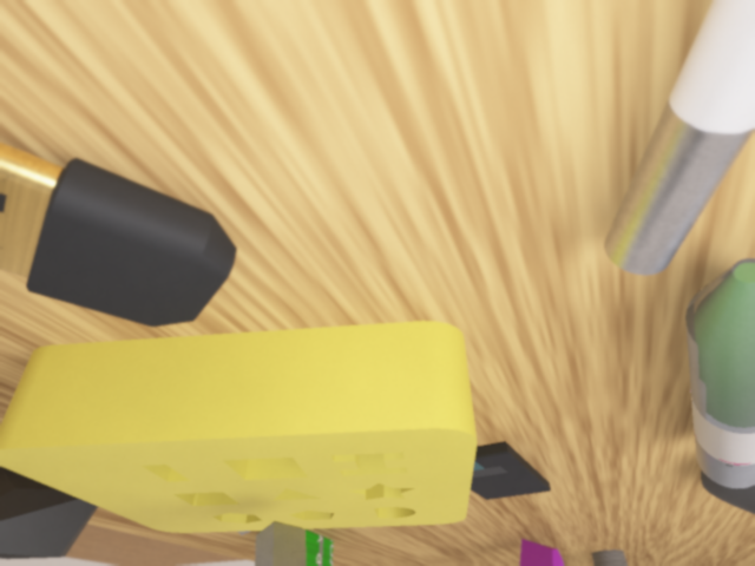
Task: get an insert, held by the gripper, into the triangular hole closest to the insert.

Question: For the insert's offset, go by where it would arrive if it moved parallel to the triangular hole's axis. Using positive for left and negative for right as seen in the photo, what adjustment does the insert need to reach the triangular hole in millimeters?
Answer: -3.3 mm
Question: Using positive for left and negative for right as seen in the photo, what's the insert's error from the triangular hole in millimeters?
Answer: +3.3 mm
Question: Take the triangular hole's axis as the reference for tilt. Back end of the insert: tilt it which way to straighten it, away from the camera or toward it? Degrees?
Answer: Away from the camera, 3°
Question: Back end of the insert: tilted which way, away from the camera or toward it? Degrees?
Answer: Toward the camera, 3°
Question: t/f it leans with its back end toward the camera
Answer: true
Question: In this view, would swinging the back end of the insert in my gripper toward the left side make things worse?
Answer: No
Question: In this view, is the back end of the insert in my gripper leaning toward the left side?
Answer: No
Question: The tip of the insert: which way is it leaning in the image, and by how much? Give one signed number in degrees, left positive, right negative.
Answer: 5°
